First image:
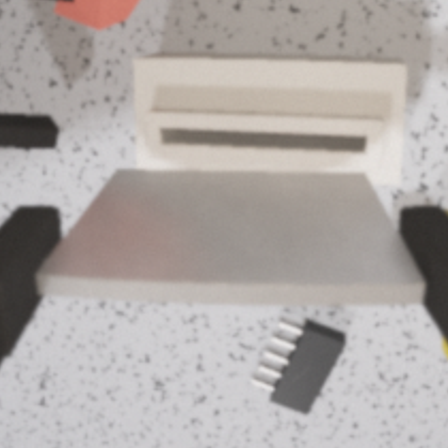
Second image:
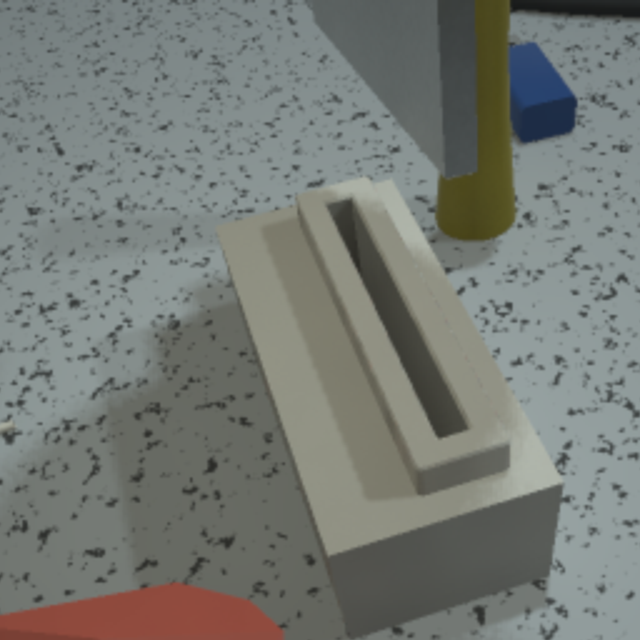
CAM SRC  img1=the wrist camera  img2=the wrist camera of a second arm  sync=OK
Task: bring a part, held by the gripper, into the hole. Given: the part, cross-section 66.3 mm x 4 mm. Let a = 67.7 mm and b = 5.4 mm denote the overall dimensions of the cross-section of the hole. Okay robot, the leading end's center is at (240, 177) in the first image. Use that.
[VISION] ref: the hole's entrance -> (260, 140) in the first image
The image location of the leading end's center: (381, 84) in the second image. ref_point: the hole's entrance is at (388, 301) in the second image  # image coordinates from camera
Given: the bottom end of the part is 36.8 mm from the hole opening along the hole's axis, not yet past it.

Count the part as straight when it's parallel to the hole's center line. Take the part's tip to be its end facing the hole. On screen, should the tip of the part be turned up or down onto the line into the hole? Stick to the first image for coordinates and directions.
down
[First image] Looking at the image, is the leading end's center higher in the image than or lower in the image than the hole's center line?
Lower
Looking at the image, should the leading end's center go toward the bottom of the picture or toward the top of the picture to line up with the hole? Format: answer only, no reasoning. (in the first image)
Up
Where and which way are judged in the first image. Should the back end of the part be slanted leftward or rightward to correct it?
It should be slanted leftward.
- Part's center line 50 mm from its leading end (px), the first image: (231, 259)
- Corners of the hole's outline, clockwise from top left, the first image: (159, 127), (367, 136), (366, 153), (160, 143)
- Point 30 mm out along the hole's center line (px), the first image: (245, 163)
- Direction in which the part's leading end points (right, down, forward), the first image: [0.06, -0.24, 0.97]
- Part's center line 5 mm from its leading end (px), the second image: (377, 44)
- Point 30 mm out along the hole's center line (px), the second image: (371, 136)
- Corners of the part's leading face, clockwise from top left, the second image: (314, 23), (337, 18), (477, 172), (445, 180)
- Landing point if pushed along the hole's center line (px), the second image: (400, 298)
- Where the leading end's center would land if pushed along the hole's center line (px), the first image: (260, 146)
